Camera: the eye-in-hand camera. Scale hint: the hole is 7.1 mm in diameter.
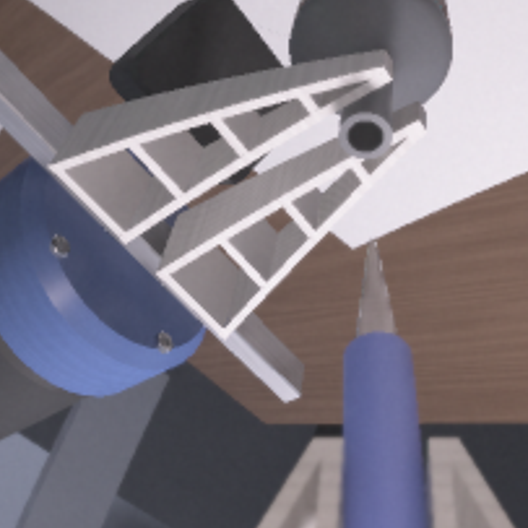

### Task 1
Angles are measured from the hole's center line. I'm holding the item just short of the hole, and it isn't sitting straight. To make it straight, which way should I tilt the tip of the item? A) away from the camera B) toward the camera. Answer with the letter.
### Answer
B
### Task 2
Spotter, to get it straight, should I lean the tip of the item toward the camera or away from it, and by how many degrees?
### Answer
Toward the camera, 6°
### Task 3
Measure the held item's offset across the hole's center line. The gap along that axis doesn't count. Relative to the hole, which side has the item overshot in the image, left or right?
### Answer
Right
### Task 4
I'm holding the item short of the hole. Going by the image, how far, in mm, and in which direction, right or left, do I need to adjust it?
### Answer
2.0 mm, left
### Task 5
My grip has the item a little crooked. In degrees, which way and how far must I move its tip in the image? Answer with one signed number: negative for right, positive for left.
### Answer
-2°
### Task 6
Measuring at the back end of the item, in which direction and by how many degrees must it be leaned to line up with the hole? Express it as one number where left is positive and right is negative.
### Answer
+2°
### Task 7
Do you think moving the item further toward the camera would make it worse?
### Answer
No
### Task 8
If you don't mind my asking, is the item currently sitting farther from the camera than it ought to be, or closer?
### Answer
farther
